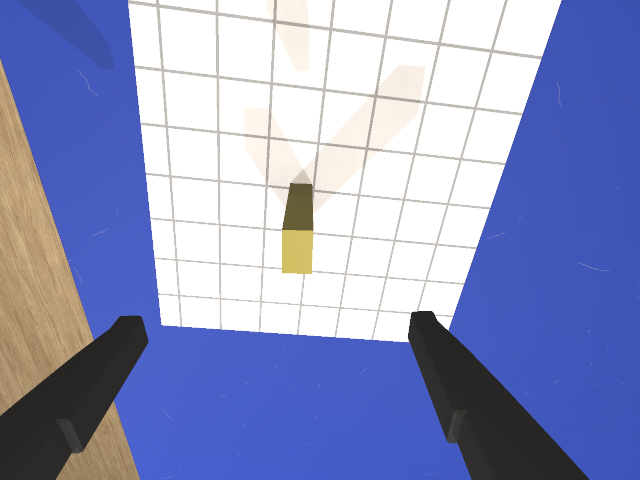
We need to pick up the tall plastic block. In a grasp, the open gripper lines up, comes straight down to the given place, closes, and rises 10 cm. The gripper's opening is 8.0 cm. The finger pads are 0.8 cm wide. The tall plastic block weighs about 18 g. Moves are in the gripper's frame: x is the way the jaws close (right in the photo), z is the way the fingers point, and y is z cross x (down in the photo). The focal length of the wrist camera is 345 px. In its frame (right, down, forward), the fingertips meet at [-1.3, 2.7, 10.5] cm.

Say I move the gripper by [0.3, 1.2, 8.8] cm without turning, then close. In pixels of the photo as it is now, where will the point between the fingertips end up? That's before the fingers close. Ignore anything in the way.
[297, 239]

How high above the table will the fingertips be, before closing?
3.1 cm

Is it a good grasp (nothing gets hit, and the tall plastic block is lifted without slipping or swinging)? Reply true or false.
true
